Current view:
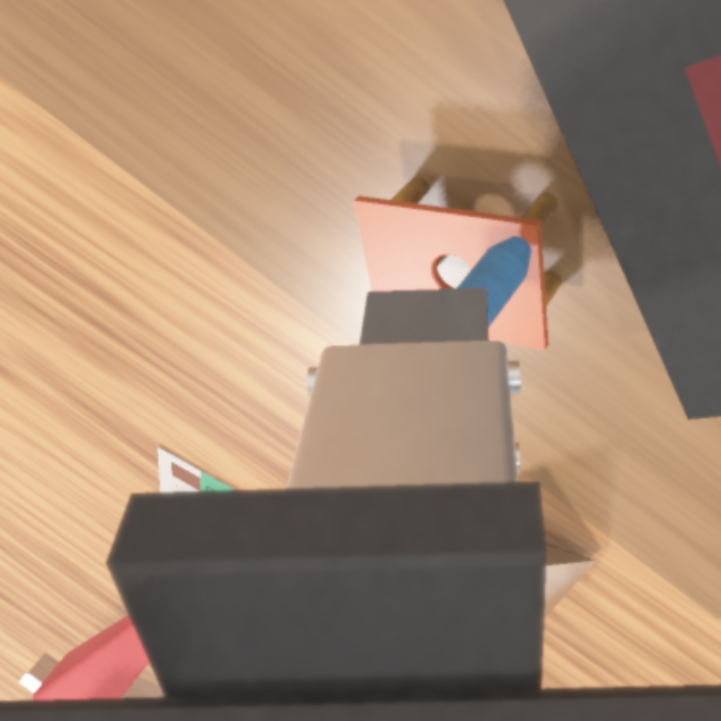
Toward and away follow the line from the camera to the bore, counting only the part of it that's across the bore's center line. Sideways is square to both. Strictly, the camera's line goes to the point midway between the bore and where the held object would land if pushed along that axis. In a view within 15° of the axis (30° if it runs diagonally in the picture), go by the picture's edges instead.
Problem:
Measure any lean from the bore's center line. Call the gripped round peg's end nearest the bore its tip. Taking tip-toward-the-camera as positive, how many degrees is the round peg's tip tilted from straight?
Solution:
8.0 degrees

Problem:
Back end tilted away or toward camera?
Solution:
away

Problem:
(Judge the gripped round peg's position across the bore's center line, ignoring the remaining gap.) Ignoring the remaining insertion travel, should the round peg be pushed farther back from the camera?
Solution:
Yes.

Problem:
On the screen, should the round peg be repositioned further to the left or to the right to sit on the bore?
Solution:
It should be repositioned further to the left.
